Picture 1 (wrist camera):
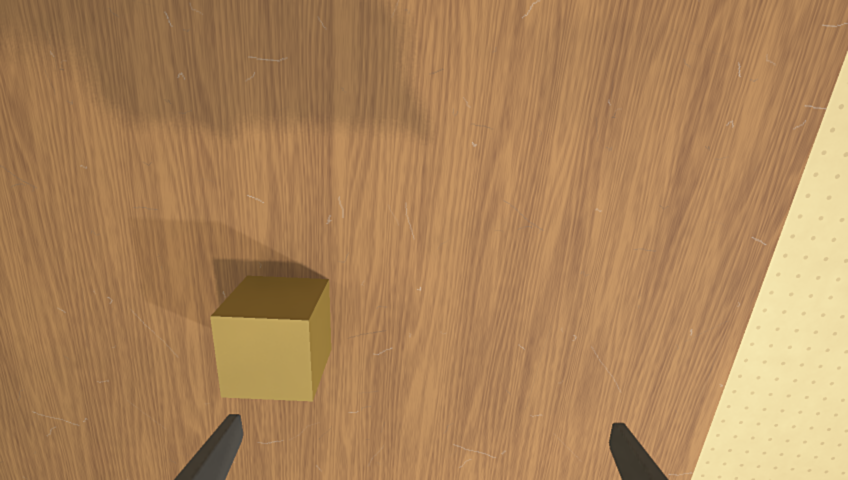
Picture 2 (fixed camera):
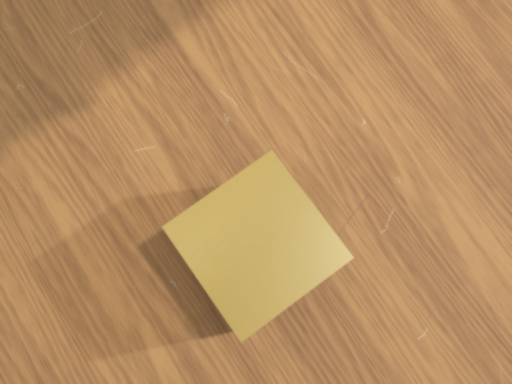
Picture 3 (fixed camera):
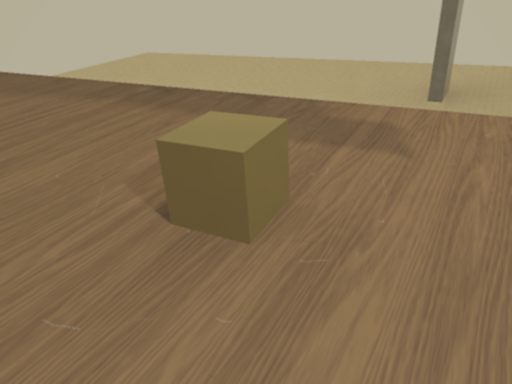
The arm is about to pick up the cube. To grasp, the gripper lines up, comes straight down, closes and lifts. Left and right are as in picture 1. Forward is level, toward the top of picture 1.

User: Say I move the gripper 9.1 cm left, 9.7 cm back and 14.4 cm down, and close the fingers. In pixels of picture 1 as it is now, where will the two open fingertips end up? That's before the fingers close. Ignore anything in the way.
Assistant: (205, 382) and (353, 385)

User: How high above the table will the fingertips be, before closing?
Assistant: 2.9 cm

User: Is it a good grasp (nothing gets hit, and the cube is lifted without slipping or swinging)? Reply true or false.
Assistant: false
